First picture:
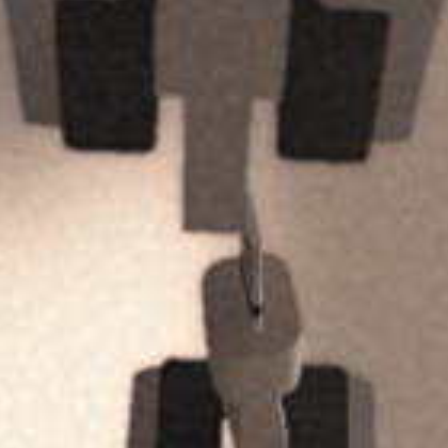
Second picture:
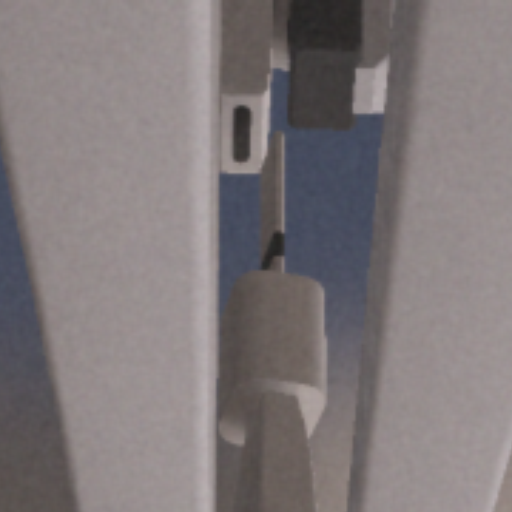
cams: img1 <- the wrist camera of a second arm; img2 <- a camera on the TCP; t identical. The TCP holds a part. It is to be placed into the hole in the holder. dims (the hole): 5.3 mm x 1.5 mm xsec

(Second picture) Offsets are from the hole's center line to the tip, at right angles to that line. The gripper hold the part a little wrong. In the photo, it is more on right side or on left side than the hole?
Right side

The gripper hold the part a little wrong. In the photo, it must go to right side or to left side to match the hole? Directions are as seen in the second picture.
Left side

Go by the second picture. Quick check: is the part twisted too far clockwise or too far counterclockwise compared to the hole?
clockwise

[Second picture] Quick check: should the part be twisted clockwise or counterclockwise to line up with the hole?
counterclockwise

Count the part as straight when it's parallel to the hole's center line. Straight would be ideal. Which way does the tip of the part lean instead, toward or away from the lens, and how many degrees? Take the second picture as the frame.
Toward the lens, 8.8°

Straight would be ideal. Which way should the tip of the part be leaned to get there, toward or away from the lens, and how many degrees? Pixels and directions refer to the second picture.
Away from the lens, 8.8°

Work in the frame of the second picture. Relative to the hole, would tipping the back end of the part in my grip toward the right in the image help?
No

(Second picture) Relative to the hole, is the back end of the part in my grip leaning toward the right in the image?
Yes
